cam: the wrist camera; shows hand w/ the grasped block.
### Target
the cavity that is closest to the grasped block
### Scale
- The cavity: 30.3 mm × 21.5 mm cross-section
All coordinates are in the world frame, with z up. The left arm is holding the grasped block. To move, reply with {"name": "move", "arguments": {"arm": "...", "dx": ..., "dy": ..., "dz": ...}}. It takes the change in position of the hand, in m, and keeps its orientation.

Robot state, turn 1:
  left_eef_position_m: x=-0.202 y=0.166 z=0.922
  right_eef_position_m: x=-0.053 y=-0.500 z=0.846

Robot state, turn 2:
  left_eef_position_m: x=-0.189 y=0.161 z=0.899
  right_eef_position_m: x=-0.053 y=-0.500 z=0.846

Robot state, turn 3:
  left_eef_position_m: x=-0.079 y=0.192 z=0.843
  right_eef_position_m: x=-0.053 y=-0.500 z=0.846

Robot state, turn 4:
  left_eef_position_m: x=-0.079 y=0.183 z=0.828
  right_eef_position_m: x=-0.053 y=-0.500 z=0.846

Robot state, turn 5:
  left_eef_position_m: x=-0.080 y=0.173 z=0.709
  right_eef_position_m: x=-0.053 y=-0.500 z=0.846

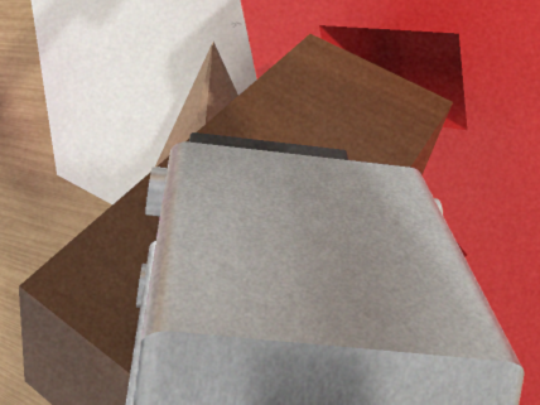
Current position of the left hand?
x=-0.080 y=0.173 z=0.709
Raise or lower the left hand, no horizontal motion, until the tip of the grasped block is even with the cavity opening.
{"name": "move", "arguments": {"arm": "left", "dx": 0.000, "dy": 0.000, "dz": -0.013}}
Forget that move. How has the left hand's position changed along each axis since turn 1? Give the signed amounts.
x=0.122 y=0.007 z=-0.213
